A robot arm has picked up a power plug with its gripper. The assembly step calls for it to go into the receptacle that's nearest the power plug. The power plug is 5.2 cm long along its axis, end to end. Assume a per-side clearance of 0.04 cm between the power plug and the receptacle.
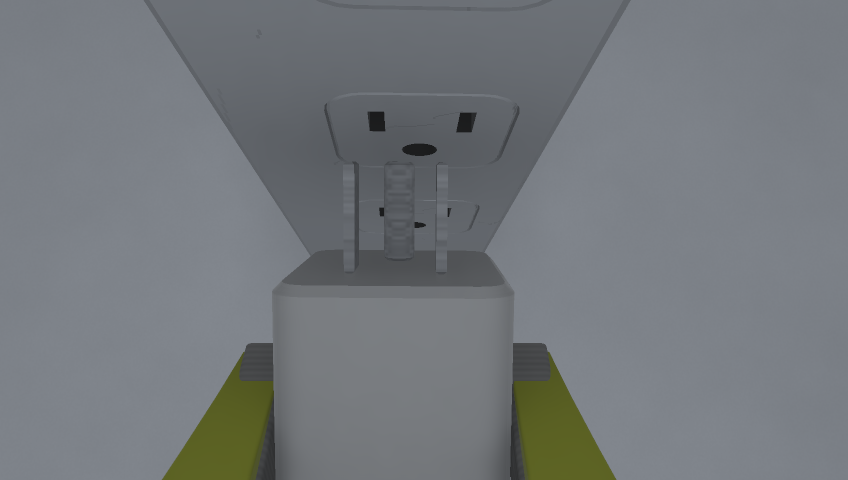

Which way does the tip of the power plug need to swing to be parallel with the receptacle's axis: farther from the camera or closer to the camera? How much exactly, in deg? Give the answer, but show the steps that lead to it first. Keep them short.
If it were straight, the power plug would be seen about 70° from end-on
It's seen about 90° from end-on
Its tail end leans 90 - 70 = 20° farther from the camera, so its tip points closer to the camera
Final answer: 20 deg farther
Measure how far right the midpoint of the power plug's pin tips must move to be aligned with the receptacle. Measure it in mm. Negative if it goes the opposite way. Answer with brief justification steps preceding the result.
Tip at (398, 161), receptacle at (420, 135)
Gap along the axis ≈ 4.2 mm
Pushed straight in, it lands at (398, 134)
Its miss has a component of 22.2 px left
Scale that way ≈ 6.71 px/mm
Offset = 22.2 / 6.71 = 3.3 mm
Final answer: 3.3
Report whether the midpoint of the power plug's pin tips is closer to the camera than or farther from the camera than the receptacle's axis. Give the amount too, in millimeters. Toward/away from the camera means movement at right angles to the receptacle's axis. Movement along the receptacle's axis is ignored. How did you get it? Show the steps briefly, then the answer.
Tip at (398, 161), receptacle at (420, 135)
Gap along the axis ≈ 4.2 mm
Pushed straight in, it lands at (398, 134)
Its miss has a component of 0.7 px closer to the camera
Scale that way ≈ 2.53 px/mm
Offset = 0.7 / 2.53 = 0.3 mm
Final answer: 0.3 mm closer
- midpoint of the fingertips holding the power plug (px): (397, 361)
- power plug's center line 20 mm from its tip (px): (397, 295)
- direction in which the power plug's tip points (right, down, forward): [0.01, -0.99, -0.12]
